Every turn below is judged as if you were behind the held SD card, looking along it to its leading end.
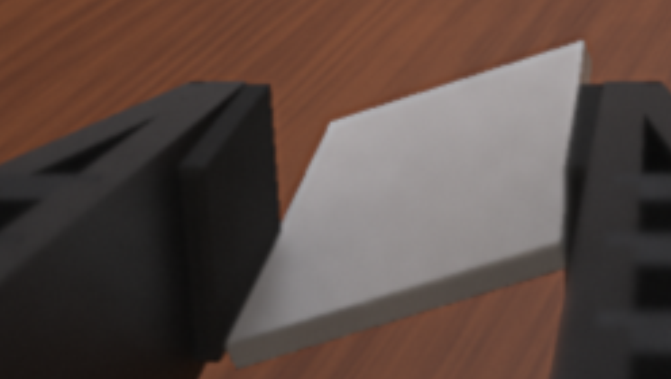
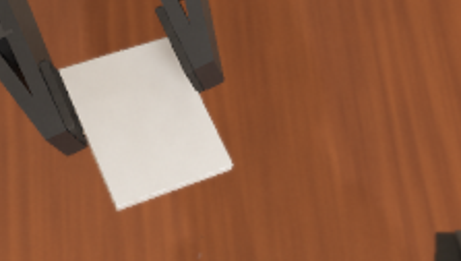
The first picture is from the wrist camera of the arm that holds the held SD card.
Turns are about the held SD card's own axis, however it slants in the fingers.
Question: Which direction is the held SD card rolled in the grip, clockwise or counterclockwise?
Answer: counterclockwise
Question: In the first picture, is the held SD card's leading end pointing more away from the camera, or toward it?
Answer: away
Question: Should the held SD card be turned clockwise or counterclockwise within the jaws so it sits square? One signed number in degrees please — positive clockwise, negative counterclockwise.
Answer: 19
